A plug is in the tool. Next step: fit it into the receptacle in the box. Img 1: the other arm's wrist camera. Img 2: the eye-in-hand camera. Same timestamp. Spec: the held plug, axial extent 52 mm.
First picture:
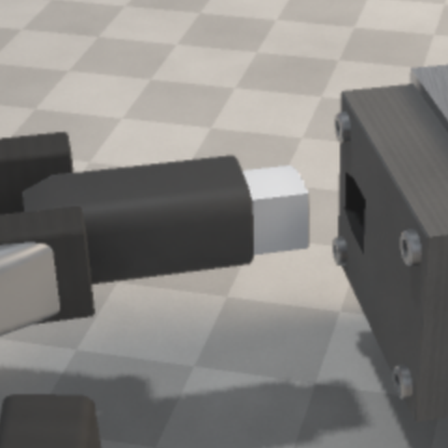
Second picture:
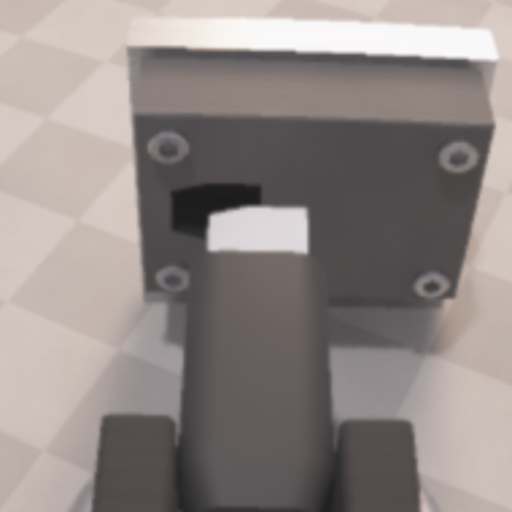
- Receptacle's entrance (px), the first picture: (354, 209)
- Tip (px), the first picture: (300, 202)
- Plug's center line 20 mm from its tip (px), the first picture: (198, 214)
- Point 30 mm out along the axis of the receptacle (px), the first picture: (208, 226)
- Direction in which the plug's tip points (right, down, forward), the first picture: [0.97, -0.13, 0.20]
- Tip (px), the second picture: (257, 236)
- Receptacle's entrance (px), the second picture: (215, 212)
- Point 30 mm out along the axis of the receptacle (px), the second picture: (209, 351)
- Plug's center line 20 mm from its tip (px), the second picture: (256, 335)
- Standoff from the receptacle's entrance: 13 mm
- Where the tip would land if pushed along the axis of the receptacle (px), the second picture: (257, 180)
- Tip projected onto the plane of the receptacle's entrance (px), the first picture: (364, 194)

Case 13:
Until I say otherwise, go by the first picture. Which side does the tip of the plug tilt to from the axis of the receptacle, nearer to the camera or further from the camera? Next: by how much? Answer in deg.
0°

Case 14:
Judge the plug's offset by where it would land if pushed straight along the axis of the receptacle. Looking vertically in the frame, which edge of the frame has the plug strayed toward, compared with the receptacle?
The top edge

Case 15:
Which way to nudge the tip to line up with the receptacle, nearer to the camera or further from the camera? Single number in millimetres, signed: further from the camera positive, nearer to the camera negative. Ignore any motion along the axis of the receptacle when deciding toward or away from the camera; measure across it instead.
10

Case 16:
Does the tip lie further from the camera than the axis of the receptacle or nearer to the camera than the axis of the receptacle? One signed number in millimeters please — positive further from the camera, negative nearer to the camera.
-10

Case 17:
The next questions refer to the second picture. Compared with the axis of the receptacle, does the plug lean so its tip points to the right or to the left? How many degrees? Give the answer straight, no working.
0°
